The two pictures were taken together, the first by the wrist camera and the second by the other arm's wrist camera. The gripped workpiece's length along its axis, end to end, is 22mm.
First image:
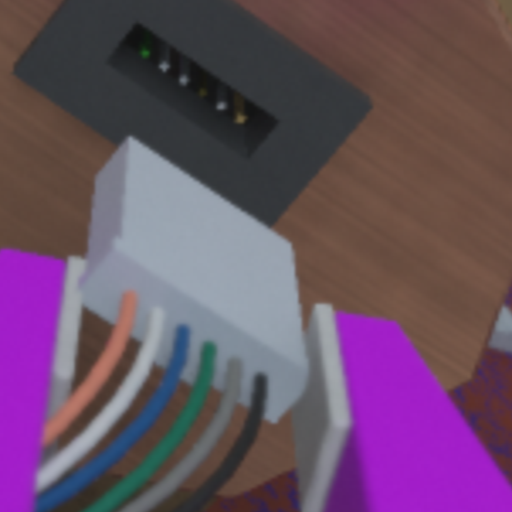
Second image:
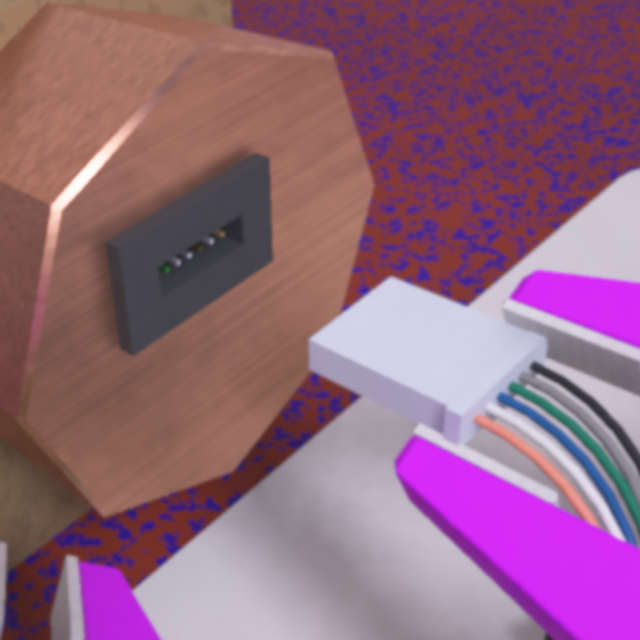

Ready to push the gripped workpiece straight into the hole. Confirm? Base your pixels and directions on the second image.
Yes. It's lined up and straight, so slide it straight in.

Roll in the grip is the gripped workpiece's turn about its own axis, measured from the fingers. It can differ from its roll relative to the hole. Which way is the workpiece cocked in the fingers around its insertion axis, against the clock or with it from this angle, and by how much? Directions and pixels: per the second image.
With the clock, 24°

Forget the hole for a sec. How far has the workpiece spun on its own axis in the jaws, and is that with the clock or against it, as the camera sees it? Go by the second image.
24 degrees with the clock
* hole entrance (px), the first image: [193, 92]
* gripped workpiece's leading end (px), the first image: [194, 209]
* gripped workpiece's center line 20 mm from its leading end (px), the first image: [196, 324]
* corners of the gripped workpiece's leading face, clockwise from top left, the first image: [129, 134], [291, 242], [257, 281], [96, 175]
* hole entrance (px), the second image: [202, 255]
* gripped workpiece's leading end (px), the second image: [349, 321]
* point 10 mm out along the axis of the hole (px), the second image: [252, 278]
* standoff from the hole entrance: 27 mm
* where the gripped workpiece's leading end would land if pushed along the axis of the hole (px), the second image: [203, 255]
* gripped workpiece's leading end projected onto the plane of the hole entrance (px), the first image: [194, 94]
